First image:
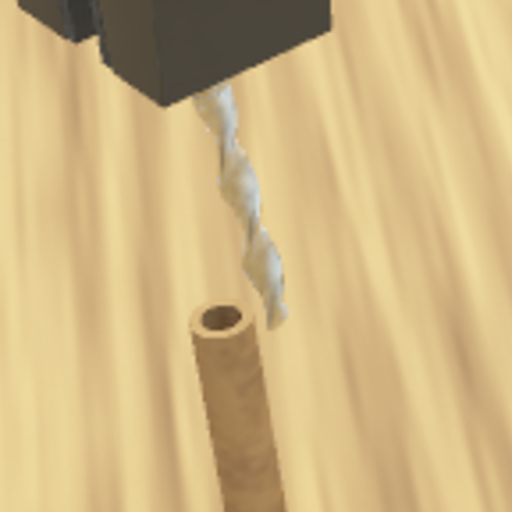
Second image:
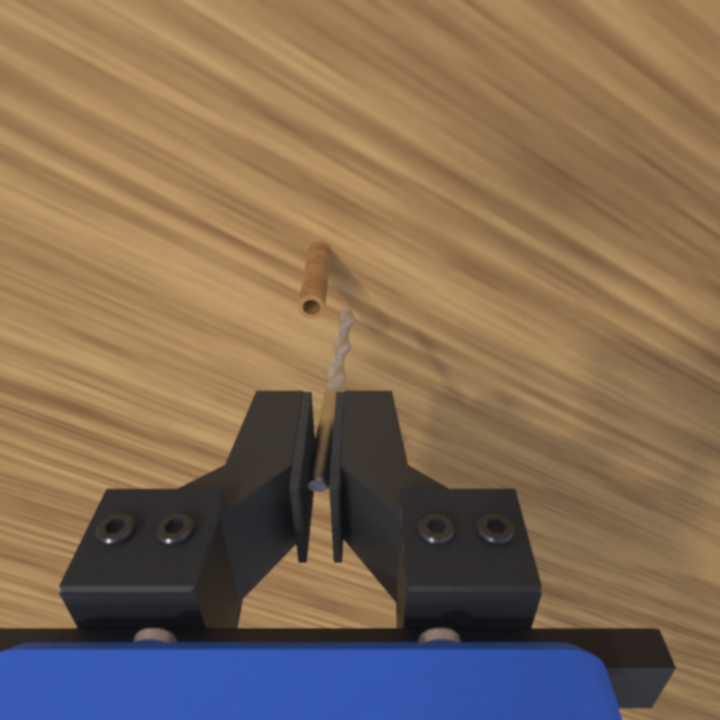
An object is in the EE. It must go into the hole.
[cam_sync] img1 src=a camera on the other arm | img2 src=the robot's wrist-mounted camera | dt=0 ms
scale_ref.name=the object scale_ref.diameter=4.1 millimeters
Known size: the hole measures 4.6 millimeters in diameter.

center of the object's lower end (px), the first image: (277, 319)
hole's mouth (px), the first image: (220, 318)
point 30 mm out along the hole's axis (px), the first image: (179, 89)
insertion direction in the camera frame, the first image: [0.05, 0.80, 0.60]
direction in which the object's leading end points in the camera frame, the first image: [0.15, 0.80, 0.58]
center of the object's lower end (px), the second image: (349, 312)
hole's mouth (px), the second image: (311, 307)
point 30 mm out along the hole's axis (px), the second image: (300, 379)
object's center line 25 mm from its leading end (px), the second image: (336, 379)
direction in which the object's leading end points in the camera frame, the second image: [0.08, -0.65, 0.76]
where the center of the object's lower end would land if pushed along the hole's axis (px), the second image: (349, 303)
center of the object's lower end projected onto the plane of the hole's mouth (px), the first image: (283, 352)

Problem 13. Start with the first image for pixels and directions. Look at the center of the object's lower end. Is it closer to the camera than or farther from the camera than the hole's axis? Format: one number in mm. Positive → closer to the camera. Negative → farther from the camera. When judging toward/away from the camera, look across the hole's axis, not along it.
7.9

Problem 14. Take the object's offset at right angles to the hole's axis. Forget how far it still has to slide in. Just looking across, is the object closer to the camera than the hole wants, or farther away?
closer

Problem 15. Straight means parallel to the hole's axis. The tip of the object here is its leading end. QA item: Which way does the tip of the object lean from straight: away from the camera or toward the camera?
The tip leans 2° toward the camera.

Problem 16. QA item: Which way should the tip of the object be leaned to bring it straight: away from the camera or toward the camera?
The tip should be leaned 2° away from the camera.

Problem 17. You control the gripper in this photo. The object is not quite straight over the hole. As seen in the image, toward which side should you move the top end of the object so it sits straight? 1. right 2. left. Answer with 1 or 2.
1

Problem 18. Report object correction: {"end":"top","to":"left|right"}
{"end":"top","to":"right"}

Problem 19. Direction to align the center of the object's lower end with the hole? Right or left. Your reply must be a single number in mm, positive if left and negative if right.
6.0

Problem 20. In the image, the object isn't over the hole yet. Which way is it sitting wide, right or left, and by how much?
Right, 6.0 mm
